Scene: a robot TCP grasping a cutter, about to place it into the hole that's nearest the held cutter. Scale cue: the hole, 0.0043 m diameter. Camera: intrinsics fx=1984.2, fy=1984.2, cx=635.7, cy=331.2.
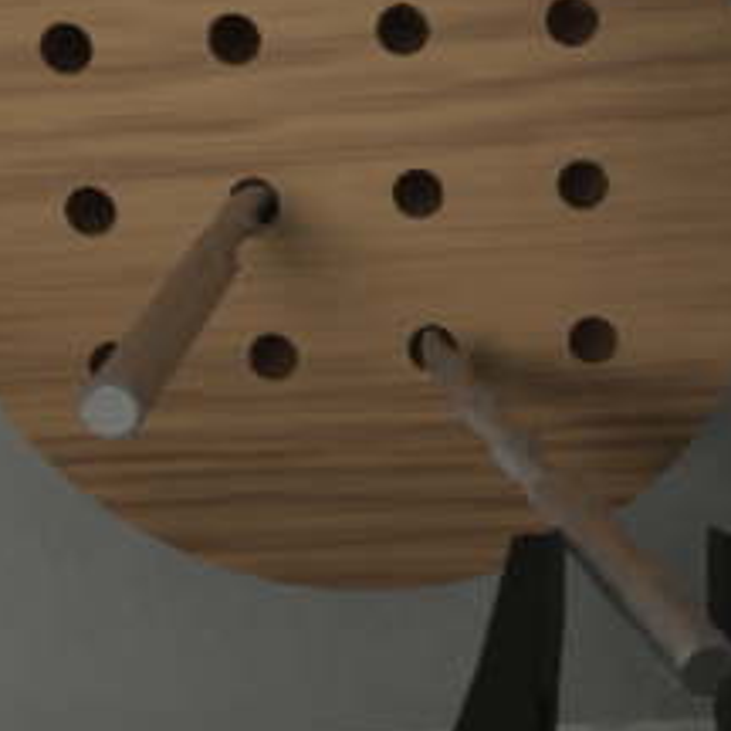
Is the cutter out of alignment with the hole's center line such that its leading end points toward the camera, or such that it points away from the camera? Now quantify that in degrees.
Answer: Away, 8°

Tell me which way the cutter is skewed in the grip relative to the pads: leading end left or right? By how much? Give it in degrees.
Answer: Left, 19°

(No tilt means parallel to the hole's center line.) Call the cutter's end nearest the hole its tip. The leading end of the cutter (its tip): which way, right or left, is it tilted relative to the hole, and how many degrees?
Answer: Left, 18°

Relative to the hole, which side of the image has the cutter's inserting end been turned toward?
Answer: Left

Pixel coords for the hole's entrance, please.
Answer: [432, 348]

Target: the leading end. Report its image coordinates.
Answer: [437, 348]

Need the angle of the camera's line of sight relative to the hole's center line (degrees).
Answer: 20°

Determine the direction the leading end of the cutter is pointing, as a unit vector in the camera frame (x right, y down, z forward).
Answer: [-0.33, -0.28, 0.90]

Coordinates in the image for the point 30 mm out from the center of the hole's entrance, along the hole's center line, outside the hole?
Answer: [392, 488]

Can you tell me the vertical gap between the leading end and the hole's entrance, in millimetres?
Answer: 1 mm

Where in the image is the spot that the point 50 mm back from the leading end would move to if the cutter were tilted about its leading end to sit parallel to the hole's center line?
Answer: [361, 617]

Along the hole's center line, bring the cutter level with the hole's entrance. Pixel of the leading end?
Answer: [438, 346]
